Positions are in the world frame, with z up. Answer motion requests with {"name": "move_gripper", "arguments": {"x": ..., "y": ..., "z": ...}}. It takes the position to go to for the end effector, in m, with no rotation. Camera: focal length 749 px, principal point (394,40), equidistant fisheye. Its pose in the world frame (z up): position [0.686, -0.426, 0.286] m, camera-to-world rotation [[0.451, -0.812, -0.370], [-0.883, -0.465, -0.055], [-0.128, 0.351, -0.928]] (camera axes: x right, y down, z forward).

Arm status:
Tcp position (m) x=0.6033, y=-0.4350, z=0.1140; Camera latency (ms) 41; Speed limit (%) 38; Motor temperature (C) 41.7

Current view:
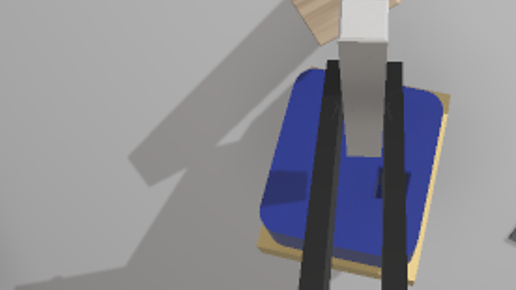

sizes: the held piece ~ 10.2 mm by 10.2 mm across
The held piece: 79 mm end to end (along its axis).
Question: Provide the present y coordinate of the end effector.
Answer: -0.4350 m
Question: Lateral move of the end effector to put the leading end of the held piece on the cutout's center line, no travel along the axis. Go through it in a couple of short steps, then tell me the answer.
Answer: Now at x=0.6033, y=-0.4350, z=0.1140
Move by x=0.0019, y=-0.0095, z=0.0012
x: 0.6033 + 0.0019 = 0.6052
y: -0.4350 - 0.0095 = -0.4445
z: 0.1140 + 0.0012 = 0.1152
So: {"name": "move_gripper", "arguments": {"x": 0.6052, "y": -0.4445, "z": 0.1152}}
